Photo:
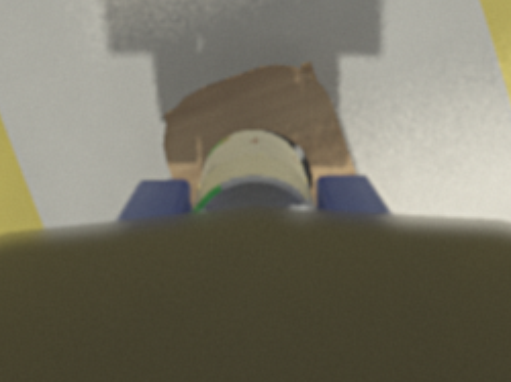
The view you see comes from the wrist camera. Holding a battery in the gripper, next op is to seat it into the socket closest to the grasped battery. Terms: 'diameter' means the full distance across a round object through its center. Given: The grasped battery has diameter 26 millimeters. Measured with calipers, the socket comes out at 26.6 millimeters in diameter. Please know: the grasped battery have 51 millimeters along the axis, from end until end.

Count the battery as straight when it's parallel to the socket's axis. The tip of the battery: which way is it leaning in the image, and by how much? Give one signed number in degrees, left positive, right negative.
5°
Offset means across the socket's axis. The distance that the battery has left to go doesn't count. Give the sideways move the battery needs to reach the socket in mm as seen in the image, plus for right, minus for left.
+1.9 mm
